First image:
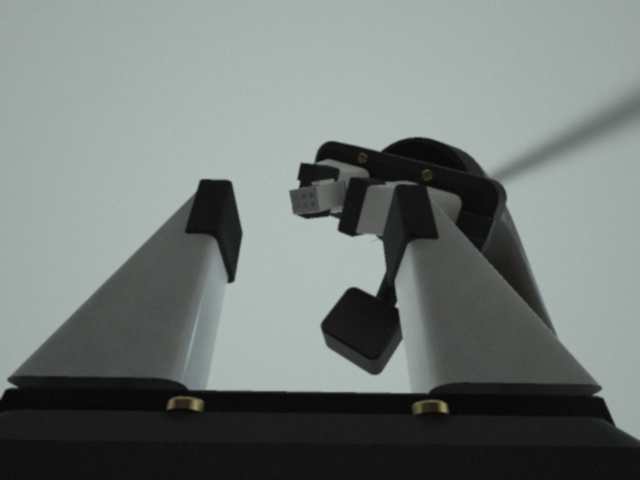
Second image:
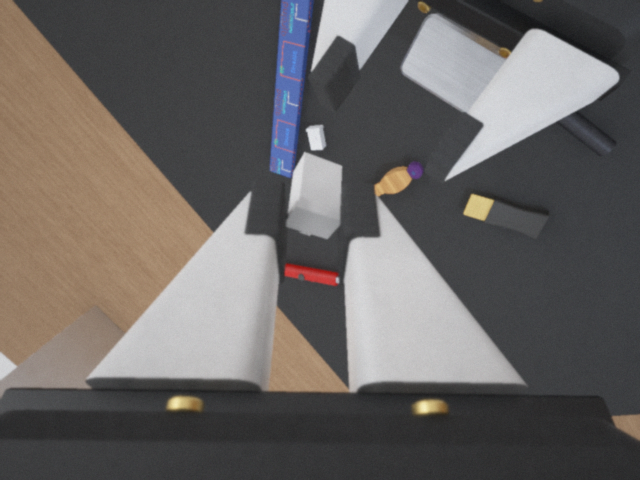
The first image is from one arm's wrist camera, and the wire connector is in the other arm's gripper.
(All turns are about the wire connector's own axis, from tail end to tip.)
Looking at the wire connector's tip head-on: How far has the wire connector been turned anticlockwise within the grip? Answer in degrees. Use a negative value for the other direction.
22.5

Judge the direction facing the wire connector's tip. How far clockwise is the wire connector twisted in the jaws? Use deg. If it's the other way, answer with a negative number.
-22.5

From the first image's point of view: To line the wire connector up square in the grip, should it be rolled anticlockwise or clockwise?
Clockwise
